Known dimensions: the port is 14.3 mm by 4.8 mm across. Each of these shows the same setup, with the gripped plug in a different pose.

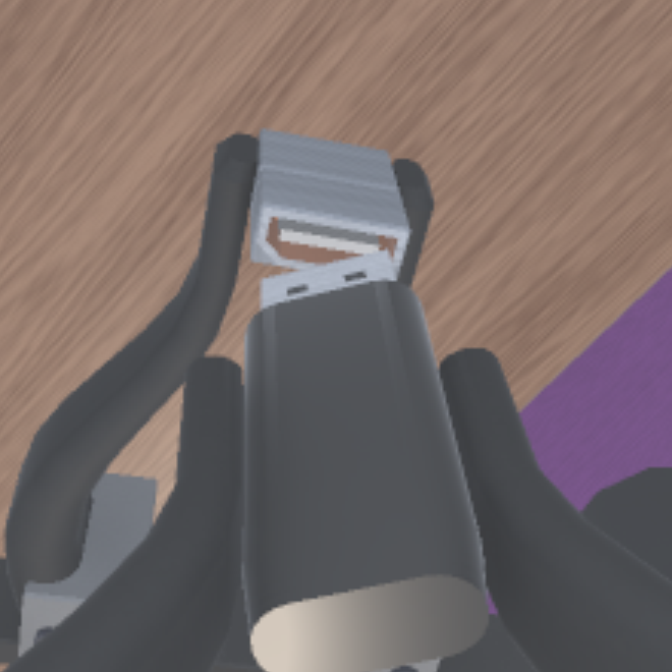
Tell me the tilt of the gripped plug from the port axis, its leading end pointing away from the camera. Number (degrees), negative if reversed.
-1
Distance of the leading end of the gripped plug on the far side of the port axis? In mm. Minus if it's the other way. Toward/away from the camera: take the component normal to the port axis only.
1.8
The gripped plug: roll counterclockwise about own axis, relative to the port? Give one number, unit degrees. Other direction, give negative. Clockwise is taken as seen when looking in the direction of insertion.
26
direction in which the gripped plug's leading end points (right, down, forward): [-0.02, -0.49, 0.87]
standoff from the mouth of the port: 4.5 mm

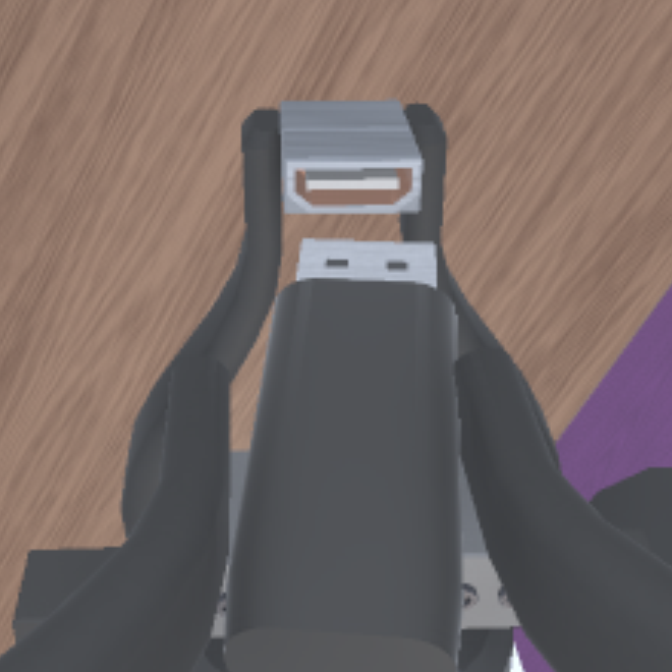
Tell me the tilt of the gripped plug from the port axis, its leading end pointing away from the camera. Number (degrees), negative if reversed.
-10
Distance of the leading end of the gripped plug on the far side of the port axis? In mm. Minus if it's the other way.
0.0
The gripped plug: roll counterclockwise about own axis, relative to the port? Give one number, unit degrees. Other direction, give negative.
1
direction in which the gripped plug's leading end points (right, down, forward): [0.11, -0.61, 0.79]
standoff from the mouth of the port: 19.4 mm

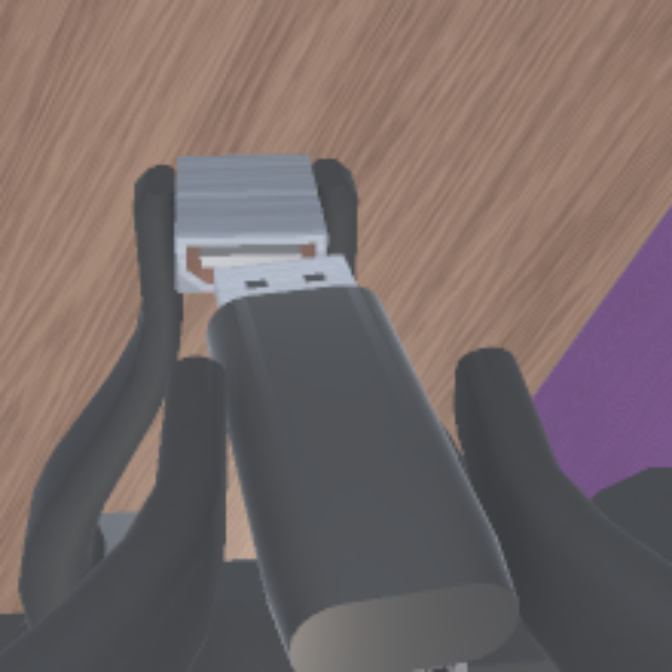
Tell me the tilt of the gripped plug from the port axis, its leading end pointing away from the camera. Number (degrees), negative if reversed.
-4
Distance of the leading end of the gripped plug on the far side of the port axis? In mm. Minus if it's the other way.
-0.1
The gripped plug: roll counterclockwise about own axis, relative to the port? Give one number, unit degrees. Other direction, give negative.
2
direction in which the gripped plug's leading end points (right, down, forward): [-0.19, -0.50, 0.84]
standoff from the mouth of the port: 4.1 mm

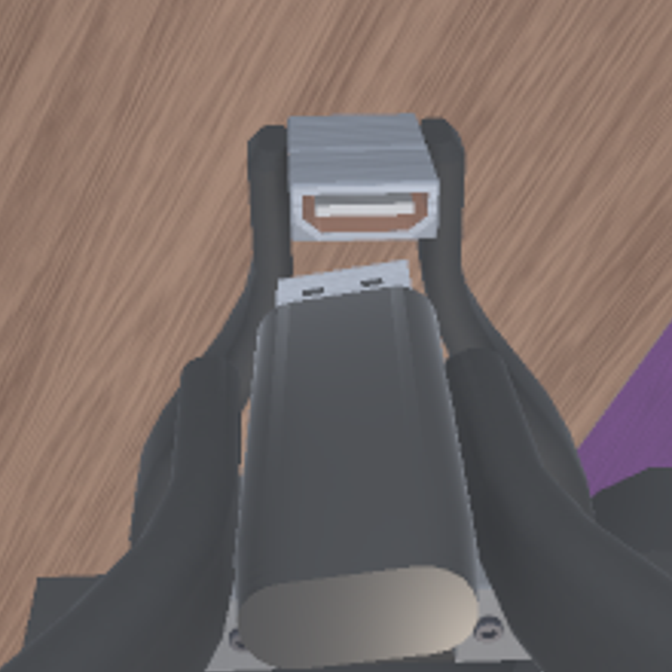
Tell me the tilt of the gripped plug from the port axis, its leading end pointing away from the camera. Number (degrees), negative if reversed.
0
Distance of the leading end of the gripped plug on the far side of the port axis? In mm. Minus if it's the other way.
3.8
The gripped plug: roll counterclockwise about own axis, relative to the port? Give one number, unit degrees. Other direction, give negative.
10
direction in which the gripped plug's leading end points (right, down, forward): [0.04, -0.45, 0.89]
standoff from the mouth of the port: 9.6 mm

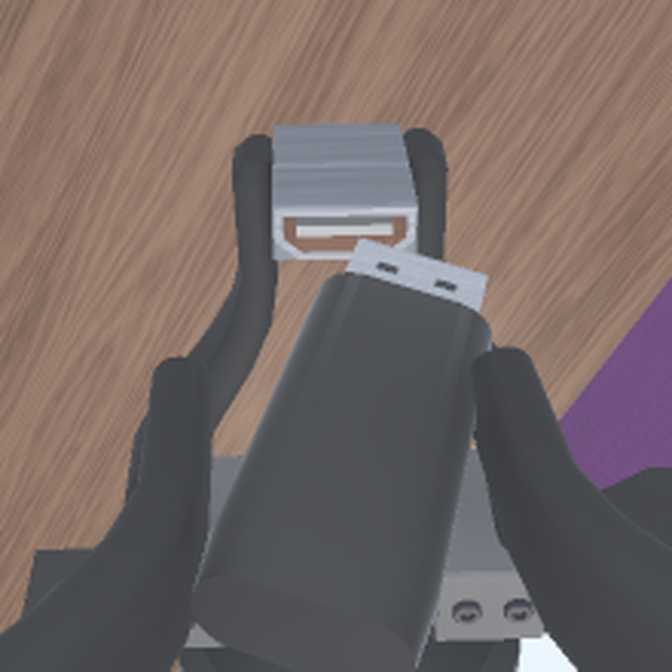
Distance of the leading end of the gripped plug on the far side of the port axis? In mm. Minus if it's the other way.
-0.5
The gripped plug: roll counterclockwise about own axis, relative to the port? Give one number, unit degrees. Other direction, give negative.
-11
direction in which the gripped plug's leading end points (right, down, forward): [0.27, -0.53, 0.80]
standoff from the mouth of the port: 11.1 mm

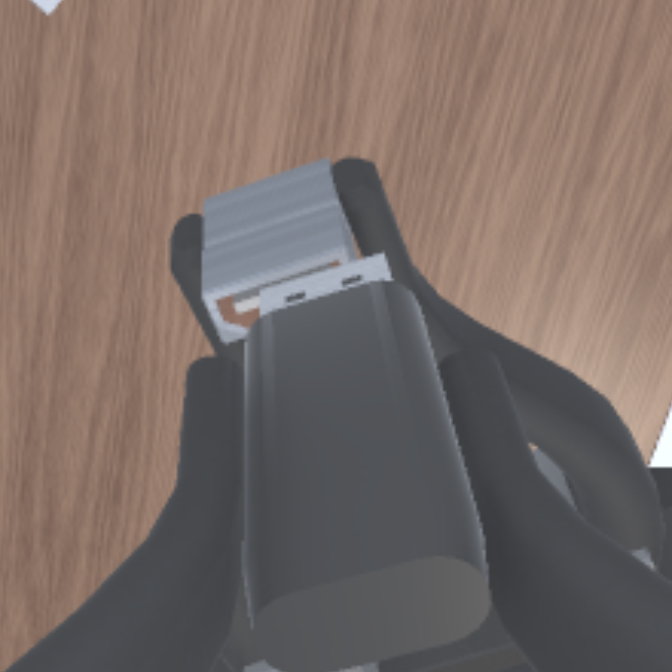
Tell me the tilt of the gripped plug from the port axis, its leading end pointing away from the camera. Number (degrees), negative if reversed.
3
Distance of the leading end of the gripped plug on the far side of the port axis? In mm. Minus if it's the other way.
-1.0
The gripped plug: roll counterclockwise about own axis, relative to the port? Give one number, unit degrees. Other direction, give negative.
-1
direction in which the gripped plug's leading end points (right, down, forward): [-0.02, -0.45, 0.89]
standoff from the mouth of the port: 0.7 mm

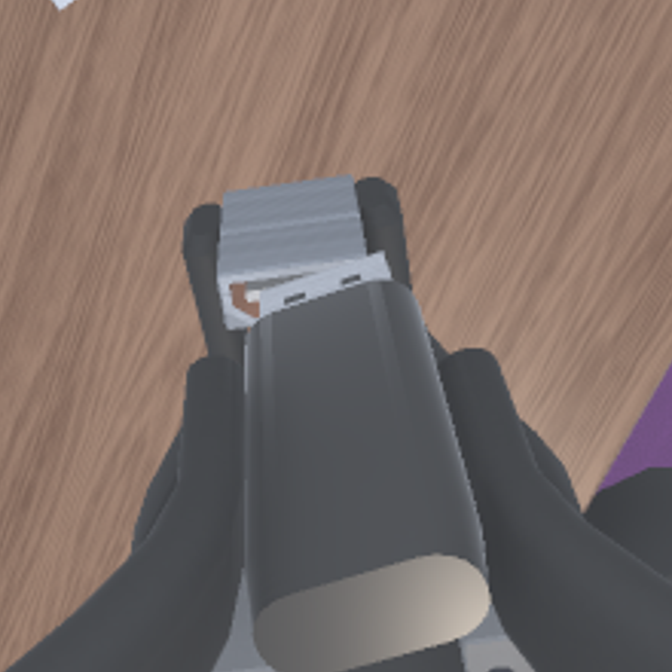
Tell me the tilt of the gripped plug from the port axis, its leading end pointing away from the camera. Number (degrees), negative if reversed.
0
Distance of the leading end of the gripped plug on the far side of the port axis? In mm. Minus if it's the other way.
-2.0
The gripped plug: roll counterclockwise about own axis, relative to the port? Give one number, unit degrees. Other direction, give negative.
12
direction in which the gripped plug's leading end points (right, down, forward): [-0.02, -0.45, 0.89]
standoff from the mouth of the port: 2.7 mm

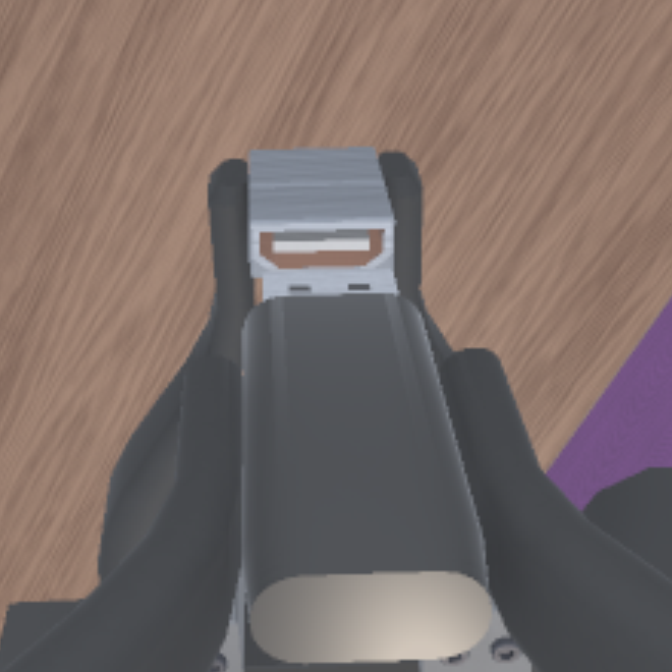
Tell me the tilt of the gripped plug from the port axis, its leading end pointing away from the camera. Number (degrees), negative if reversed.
0
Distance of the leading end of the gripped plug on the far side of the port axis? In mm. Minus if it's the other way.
0.0
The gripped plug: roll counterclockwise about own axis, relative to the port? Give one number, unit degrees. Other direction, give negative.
0
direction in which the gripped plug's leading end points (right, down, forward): [-0.02, -0.45, 0.89]
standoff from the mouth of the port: 9.5 mm
